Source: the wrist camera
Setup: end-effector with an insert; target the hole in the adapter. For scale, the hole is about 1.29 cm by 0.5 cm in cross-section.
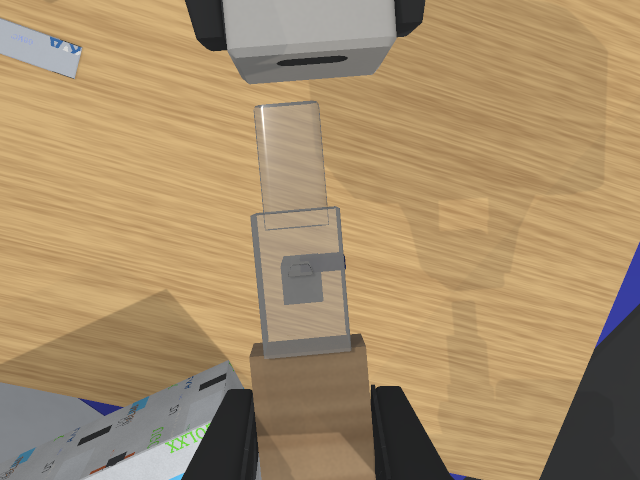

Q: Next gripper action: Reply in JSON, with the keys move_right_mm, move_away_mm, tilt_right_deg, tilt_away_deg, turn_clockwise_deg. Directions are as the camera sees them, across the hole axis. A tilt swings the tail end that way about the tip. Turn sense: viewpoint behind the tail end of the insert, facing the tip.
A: {"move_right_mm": 5.3, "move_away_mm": 2.0, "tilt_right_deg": 0, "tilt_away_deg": 0, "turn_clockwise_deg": 0}
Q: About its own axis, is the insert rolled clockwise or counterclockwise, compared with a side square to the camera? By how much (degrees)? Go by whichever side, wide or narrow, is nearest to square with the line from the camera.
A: Counterclockwise, 1°
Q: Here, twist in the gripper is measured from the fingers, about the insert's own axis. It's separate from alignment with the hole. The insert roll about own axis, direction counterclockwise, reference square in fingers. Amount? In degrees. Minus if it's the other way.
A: -1
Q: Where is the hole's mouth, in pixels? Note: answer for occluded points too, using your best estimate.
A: [312, 61]
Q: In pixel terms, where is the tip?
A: [286, 104]
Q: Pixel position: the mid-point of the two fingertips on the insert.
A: [314, 410]
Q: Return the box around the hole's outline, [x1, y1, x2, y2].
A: [276, 55, 347, 66]
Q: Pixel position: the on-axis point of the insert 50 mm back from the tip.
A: [310, 377]
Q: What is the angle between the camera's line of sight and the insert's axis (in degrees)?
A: 81°
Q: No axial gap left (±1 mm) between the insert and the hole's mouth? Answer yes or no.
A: No
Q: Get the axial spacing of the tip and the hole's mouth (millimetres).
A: 8 mm
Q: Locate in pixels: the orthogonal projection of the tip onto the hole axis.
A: [315, 103]
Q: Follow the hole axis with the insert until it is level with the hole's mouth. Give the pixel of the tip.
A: [282, 60]
